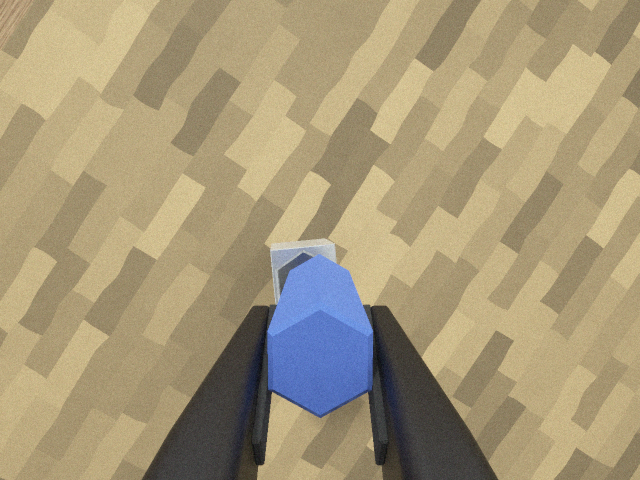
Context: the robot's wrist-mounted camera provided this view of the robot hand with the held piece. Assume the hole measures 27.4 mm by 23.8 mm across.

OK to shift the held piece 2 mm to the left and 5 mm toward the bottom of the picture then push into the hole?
Not yet. Tilt the held piece's rear end 5.1° to the right and 2.8° toward the top of the picture, pivoting on its tip. Roll it 5.0° anticlockwise, as seen from its rear end. Then make that move, and guide it straight in.
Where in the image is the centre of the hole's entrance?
[306, 283]
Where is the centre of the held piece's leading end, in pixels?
[319, 286]
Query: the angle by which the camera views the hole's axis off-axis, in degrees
10.0°
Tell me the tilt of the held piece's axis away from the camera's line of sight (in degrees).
12.5°
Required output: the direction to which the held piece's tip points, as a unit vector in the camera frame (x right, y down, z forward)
[0.00, -0.11, 0.99]
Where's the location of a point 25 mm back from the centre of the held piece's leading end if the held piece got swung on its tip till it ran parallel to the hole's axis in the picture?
[327, 301]
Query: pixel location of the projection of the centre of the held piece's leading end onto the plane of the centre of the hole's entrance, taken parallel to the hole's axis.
[311, 272]
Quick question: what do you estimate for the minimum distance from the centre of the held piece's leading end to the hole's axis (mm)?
5 mm
